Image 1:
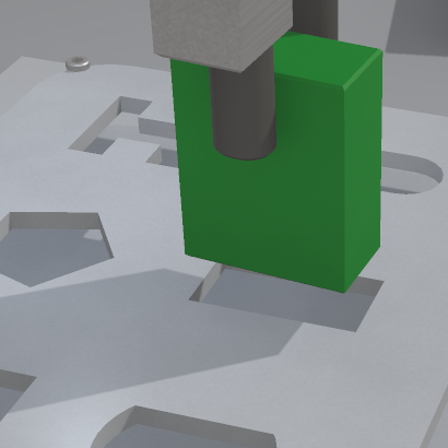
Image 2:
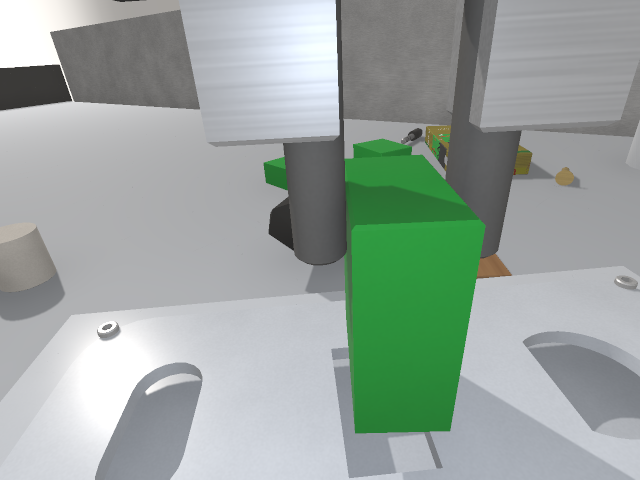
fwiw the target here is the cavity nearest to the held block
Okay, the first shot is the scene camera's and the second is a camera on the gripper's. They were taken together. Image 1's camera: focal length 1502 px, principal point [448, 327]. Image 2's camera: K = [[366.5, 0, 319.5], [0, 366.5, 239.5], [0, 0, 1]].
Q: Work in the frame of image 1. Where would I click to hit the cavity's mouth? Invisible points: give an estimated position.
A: [287, 290]
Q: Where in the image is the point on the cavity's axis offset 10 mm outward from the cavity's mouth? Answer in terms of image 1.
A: [286, 252]
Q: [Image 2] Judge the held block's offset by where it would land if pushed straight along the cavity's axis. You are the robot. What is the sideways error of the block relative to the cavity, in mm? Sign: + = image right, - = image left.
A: +2.5 mm
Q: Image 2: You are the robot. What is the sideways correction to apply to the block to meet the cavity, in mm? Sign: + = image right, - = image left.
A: -2.5 mm
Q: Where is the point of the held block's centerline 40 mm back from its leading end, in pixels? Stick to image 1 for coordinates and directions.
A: [278, 86]
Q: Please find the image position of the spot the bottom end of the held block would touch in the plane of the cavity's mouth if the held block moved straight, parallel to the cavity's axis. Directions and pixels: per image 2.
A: [387, 396]
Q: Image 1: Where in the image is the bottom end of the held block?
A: [283, 253]
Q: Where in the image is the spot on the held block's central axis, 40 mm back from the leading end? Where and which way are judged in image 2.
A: [394, 220]
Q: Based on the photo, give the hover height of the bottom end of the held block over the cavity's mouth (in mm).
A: 11.6 mm
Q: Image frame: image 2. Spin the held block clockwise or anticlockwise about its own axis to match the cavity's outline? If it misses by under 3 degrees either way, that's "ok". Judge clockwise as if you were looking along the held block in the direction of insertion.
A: Anticlockwise
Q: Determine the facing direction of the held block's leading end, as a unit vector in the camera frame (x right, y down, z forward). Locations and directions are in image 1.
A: [-0.04, 0.81, 0.58]
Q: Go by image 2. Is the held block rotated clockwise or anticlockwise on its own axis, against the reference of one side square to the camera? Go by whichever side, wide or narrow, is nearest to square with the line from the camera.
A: Anticlockwise
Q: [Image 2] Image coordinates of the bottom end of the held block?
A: [388, 364]
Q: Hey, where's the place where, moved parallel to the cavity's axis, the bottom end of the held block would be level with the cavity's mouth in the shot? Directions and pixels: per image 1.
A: [284, 297]
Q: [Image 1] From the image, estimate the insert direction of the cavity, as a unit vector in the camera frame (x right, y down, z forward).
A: [-0.04, 0.81, 0.58]
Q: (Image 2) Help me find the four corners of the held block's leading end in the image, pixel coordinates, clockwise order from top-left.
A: [348, 318], [410, 316], [445, 430], [357, 432]
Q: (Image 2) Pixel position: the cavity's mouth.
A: [377, 398]
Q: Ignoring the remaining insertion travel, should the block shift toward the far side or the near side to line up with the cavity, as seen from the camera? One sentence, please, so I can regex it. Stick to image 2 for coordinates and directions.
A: It should shift toward the near side.
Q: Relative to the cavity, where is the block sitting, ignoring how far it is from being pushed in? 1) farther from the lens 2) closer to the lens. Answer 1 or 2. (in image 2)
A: 1
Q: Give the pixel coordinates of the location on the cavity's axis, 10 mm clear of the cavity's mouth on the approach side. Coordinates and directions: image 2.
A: [378, 371]
